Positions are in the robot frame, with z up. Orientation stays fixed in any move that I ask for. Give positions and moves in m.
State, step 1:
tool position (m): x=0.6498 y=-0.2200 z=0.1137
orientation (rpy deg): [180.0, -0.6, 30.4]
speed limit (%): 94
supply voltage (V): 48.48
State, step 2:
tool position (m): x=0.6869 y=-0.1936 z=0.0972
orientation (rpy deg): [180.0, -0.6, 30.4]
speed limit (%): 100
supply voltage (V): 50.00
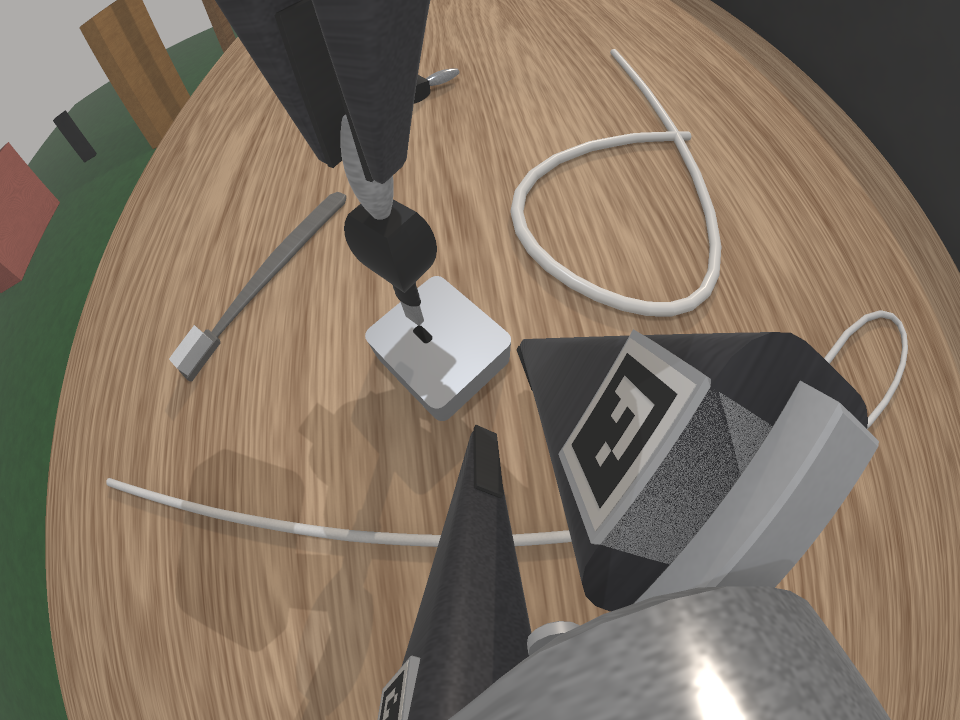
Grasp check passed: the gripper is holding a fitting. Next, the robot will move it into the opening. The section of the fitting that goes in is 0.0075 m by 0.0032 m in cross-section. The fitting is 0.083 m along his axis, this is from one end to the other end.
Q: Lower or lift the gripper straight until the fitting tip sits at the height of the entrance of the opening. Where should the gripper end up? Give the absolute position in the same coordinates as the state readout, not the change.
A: x=0.6869 y=-0.1936 z=0.0879
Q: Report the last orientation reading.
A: [180.0, -0.6, 30.4]
